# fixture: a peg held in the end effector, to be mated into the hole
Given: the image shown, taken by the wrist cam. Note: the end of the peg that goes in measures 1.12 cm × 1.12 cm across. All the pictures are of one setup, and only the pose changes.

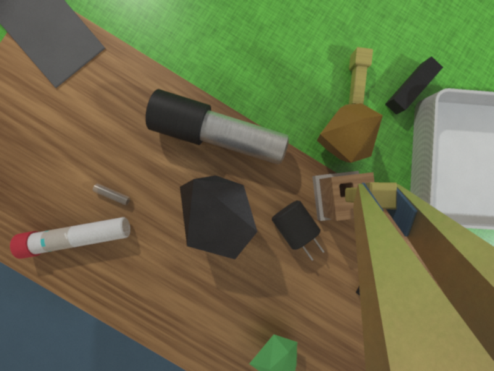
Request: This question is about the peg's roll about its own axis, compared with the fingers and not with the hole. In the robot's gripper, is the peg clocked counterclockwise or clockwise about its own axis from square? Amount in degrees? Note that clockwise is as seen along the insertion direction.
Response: 0 degrees
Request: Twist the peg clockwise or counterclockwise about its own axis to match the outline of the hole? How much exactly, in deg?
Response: counterclockwise, 7 degrees
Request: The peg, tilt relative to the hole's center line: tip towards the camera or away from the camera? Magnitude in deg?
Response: away, 4 degrees
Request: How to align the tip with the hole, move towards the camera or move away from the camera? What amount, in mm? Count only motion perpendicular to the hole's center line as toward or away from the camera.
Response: away, 1 mm
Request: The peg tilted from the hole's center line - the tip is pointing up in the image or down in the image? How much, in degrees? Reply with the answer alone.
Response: 0 degrees
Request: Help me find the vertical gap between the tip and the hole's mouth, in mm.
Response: 15 mm

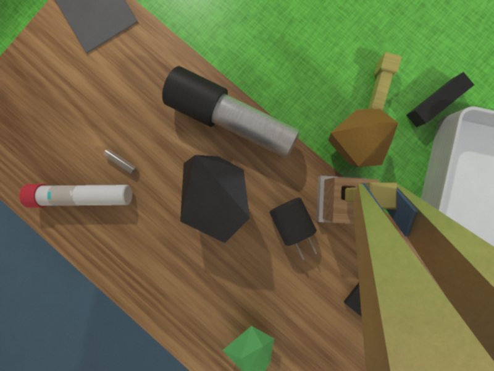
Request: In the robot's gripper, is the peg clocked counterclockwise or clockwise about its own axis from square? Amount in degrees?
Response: 0 degrees
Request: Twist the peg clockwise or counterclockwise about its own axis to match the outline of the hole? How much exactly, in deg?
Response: clockwise, 2 degrees
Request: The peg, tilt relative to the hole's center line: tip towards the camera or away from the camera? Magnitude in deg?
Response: 0 degrees
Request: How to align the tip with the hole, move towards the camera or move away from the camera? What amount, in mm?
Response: 0 mm
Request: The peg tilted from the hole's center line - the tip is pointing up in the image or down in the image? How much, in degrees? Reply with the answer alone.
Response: 0 degrees
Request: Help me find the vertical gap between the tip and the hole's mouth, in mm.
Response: 9 mm

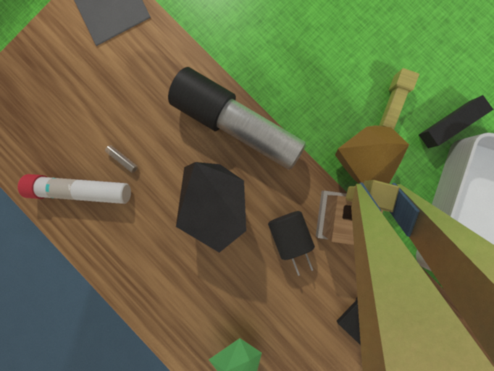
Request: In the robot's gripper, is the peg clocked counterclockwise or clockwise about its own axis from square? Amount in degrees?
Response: clockwise, 14 degrees
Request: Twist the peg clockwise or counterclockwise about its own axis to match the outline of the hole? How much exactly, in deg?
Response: counterclockwise, 7 degrees
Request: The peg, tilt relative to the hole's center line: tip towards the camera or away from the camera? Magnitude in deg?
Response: 0 degrees
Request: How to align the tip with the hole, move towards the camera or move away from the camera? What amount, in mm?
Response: 0 mm
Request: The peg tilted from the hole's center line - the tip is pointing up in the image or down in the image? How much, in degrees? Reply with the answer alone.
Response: 0 degrees
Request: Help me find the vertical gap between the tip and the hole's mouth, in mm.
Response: 1 mm
